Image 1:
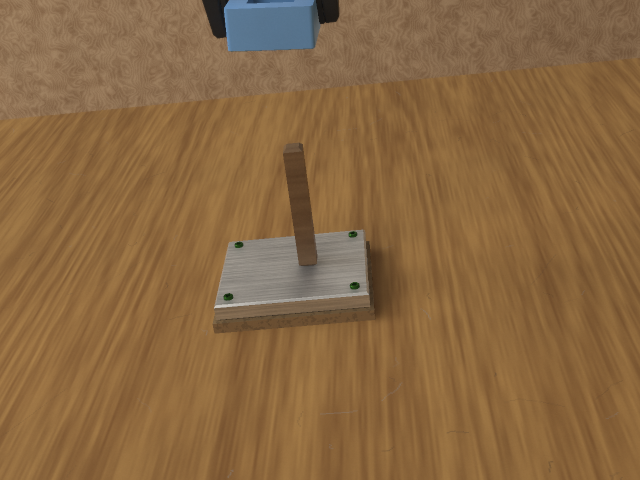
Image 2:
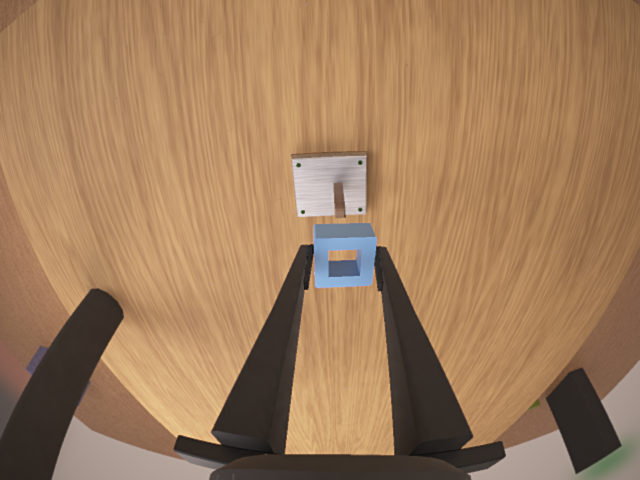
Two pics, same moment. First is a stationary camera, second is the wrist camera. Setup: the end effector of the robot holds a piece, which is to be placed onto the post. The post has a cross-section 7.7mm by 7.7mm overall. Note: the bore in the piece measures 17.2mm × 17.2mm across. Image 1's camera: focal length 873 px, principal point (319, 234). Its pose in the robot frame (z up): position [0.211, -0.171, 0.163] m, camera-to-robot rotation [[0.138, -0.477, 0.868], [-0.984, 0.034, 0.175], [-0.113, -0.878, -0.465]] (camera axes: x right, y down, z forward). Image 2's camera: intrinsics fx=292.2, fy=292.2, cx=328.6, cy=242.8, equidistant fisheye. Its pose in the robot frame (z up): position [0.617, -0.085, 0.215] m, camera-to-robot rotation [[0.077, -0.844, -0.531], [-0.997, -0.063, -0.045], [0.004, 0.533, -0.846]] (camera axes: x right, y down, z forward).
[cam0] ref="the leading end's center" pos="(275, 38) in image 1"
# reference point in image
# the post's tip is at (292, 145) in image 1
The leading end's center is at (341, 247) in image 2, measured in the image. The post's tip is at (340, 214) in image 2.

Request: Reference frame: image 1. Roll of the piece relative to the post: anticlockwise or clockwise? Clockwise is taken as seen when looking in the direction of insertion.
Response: clockwise
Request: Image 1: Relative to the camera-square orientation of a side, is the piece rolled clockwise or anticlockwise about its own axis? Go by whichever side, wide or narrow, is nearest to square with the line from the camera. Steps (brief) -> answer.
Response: Across its leading end, its midline runs from (234, 40) to (317, 37)
Square to the camera, that would run from (233, 41) to (317, 35)
So it's rolled about 7° clockwise
=> clockwise
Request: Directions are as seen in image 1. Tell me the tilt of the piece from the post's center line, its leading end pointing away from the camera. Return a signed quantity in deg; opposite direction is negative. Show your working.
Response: Leading end at (275, 38)
10 mm back along its center line: (273, 11)
If it were straight, that would be at (272, 11)
The difference has a component of 0.0 px nearer to the camera
At about 0.64 px/mm, that's 0.0 / 0.64 = 0.0 mm
Its tail end leans asin(0.0 / 10) = 0° that way
=> 0
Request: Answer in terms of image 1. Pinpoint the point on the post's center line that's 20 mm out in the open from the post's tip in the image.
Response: (285, 97)
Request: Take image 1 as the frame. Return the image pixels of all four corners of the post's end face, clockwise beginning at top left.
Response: (286, 143), (299, 142), (298, 147), (285, 148)
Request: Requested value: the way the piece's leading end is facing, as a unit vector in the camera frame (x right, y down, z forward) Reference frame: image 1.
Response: [0.05, 0.88, 0.47]
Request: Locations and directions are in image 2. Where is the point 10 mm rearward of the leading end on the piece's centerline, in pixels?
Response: (343, 257)
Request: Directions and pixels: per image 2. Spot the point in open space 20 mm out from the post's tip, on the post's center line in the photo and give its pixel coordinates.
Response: (341, 228)
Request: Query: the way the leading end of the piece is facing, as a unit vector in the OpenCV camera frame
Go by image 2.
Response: [-0.06, -0.53, 0.85]
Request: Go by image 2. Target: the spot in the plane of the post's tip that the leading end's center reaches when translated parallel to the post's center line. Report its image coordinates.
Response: (339, 213)
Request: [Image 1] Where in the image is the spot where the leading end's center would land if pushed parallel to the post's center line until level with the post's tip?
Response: (290, 145)
